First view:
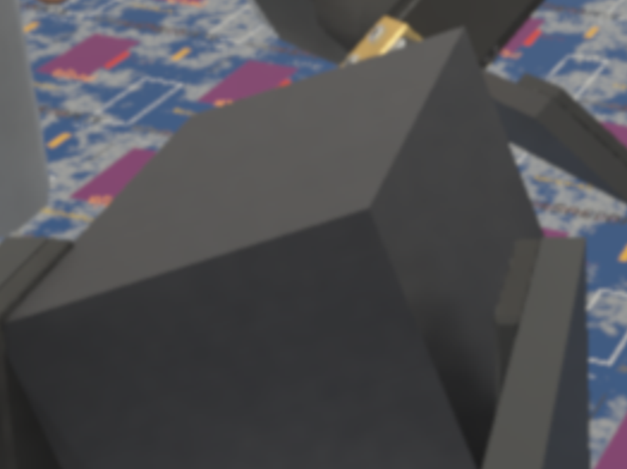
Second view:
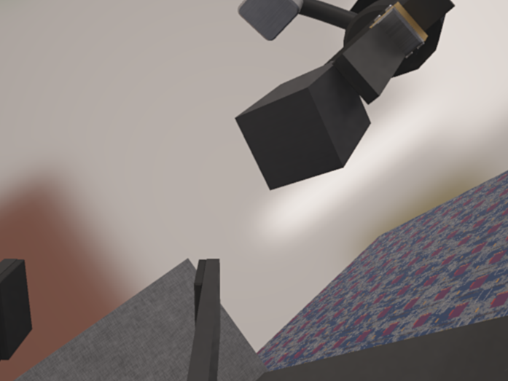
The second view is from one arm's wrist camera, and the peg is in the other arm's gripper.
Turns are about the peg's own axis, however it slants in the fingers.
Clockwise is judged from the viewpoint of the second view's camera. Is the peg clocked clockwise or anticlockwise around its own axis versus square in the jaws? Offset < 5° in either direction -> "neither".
clockwise
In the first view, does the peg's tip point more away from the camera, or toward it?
away
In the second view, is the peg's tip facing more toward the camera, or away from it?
toward
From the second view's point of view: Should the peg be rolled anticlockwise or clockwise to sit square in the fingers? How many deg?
anticlockwise, 18°
